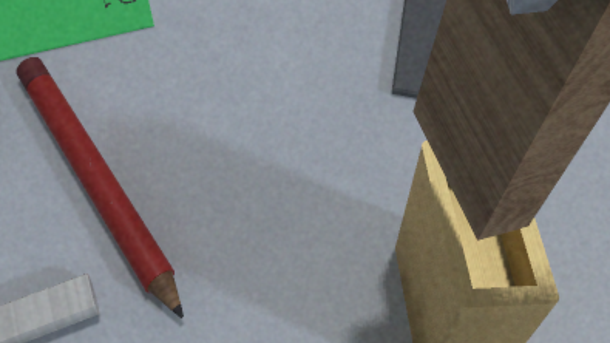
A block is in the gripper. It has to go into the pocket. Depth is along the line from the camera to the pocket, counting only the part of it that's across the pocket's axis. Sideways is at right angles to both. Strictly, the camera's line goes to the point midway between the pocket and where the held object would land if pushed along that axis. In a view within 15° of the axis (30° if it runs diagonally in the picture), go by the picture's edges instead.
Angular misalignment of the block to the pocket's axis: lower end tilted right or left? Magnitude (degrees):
2° left

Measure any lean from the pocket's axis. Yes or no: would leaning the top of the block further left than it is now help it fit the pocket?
yes

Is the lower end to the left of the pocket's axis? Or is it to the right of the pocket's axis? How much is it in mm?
5.5 mm left

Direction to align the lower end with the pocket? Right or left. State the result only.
Right

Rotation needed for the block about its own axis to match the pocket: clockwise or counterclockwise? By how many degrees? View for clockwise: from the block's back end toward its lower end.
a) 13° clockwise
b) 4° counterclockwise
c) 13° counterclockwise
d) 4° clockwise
a

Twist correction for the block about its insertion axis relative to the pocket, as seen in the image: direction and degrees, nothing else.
clockwise 13°

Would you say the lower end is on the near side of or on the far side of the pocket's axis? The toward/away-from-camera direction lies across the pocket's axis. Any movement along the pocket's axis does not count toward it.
Near side

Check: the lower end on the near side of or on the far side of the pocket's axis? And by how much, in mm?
5.1 mm to the near side
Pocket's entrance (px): [485, 215]
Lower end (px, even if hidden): [466, 167]
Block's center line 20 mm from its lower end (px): [496, 101]
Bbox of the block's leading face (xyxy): [417, 106, 520, 236]
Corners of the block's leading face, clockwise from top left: [417, 116], [455, 106], [520, 225], [478, 236]
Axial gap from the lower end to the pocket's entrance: 22.4 mm
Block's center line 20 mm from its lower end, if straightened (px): [490, 101]
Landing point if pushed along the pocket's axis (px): [445, 225]
